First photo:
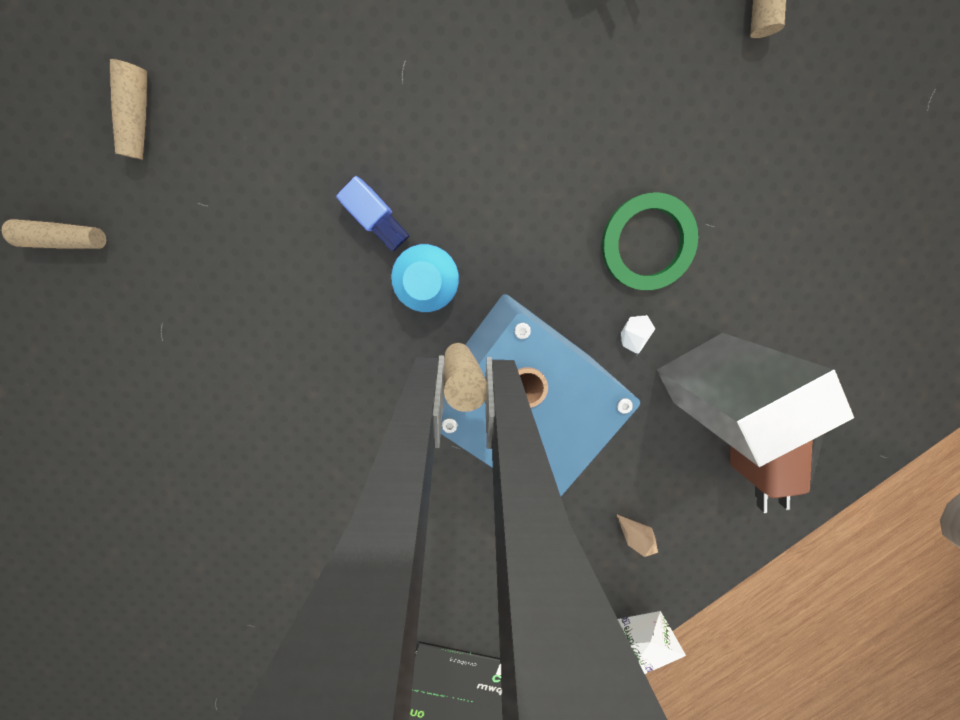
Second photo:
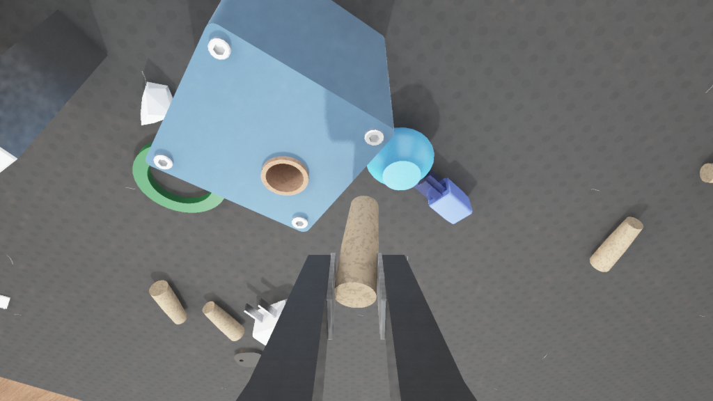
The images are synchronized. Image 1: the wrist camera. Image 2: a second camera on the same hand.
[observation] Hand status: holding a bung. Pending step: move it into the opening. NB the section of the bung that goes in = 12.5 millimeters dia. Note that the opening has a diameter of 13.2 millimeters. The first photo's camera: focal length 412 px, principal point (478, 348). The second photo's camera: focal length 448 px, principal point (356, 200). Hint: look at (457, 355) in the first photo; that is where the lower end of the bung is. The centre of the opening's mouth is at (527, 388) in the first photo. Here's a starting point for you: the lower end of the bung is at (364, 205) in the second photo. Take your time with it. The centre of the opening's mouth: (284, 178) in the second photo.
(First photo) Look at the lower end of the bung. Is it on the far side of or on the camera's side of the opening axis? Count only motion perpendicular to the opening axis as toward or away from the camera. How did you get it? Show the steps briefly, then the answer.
The first photo: leading end at (457, 355), opening at (527, 388)
The second photo: leading end at (364, 205), opening at (284, 178)
Let g be the gap along the axis, d the offset away from the first photo's camera, and s the offset to the right in the first photo
s ≈ -24.3 mm
In the first photo it looks -21.8 mm out along the axis: 0.35 g + 0.92 d + 0.19 s = -21.8
In the second photo it looks 4.8 mm out along the axis: 0.67 g - 0.66 d + 0.34 s = 4.8
Solving: g = 0.8 mm, d = -19.0 mm
Answer: Camera's side
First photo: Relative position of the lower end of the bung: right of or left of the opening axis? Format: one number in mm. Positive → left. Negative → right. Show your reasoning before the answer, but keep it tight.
Leading end at (457, 355), opening at (527, 388)
Gap along the axis ≈ 0.6 mm
Pushed straight in, it lands at (457, 355)
Its miss has a component of 61.6 px left
Scale that way ≈ 2.54 px/mm
Offset = 61.6 / 2.54 = 24.3 mm
Answer: +24.3
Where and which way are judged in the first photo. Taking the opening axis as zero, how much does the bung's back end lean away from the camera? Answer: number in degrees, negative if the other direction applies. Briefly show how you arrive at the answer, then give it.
If it were straight, the bung would be seen about 15° from end-on
It's seen about 16° from end-on
Its back end leans 16 - 15 = 1° away from the camera, so its leading end points towards the camera
Answer: +1
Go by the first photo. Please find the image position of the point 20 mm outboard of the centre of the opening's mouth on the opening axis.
(535, 407)
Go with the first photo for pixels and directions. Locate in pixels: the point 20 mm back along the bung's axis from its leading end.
(461, 371)
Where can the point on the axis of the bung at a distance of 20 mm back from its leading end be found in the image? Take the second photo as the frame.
(360, 247)
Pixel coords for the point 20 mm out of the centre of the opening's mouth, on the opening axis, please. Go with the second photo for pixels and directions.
(277, 219)
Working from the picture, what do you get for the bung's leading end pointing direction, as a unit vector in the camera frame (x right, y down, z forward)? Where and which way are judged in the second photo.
[0.09, -0.68, 0.73]
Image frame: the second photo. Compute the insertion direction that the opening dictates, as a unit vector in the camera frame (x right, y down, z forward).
[0.00, -0.69, 0.72]
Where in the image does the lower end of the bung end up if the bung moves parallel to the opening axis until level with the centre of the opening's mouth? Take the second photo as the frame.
(364, 204)
